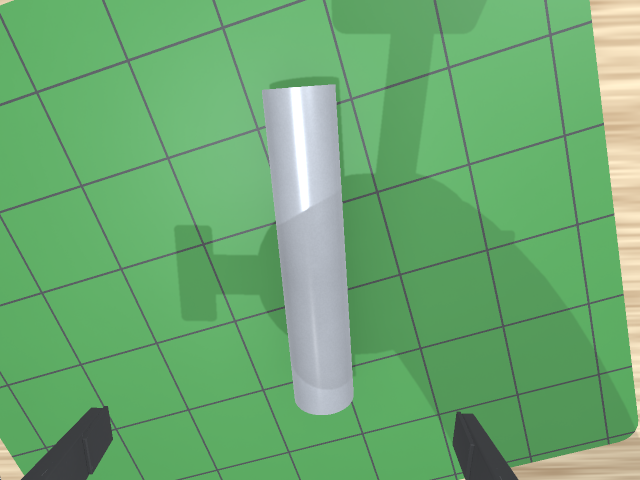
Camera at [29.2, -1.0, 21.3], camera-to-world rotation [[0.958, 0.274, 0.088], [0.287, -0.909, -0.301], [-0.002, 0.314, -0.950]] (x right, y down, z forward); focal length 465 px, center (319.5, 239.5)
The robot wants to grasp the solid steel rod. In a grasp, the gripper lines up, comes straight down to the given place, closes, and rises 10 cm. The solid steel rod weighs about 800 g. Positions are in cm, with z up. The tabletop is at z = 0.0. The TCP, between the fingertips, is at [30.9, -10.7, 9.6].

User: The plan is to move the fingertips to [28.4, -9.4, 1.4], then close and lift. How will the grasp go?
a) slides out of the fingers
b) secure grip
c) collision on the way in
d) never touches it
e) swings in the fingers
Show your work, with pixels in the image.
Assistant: Open fingertips: [139, 264] and [366, 268]
Their height above the table: 1.4 cm
Way in: clear.
The fingers overlap it by 1.6 cm from their tips.
Width at the pads: 2.9 cm
Once gripped, the pads press on it head-on.
Weight: about 800 g
Center of mass: [312, 258], 0.5 cm horizontally from the middle of where it's gripped
The pads can hold that.
Answer: b
